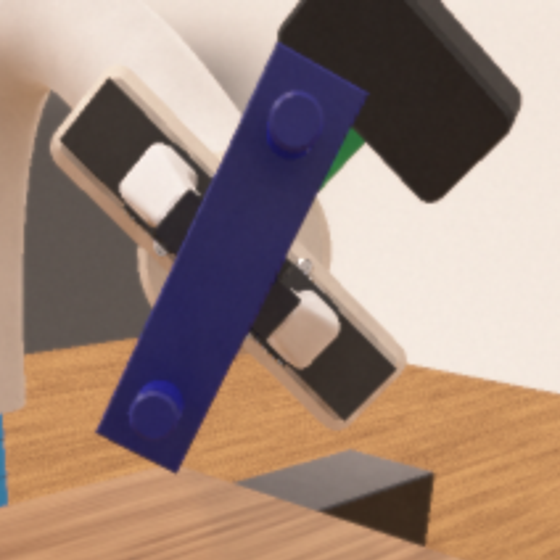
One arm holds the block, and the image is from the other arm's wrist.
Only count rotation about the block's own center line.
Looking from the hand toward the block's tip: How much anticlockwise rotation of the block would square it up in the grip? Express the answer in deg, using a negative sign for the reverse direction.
16
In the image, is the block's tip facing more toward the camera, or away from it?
Toward
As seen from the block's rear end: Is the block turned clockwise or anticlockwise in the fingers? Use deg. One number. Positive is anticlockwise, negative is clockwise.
-16
